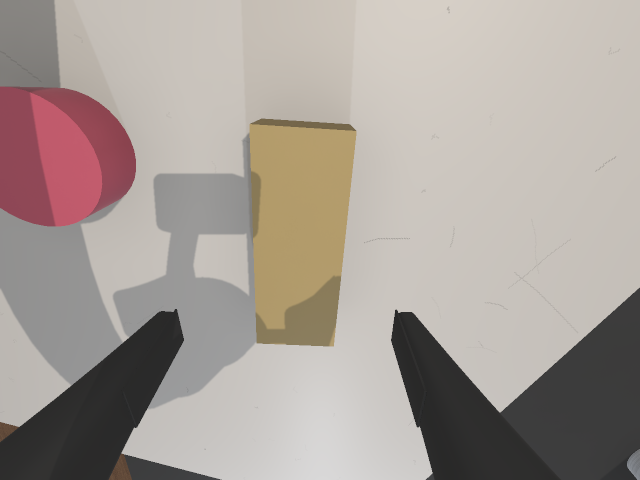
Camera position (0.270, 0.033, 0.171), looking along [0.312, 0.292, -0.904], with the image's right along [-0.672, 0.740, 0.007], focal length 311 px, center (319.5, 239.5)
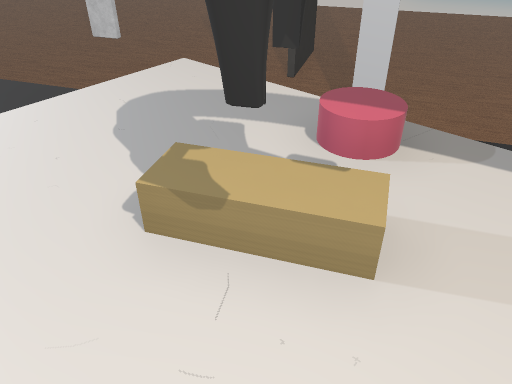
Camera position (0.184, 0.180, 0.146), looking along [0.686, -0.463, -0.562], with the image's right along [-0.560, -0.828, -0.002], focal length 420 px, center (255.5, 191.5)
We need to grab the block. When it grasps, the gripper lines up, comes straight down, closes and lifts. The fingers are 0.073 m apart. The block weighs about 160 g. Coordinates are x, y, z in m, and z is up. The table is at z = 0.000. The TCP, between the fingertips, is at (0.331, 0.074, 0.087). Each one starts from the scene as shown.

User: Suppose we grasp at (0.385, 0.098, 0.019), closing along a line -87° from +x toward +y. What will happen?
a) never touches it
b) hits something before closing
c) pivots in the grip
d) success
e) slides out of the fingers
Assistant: e

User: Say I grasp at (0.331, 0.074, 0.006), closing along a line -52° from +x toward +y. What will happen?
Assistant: It's held firmly, and lifts cleanly.

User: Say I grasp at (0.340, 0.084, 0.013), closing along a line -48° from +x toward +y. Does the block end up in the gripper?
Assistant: Yes
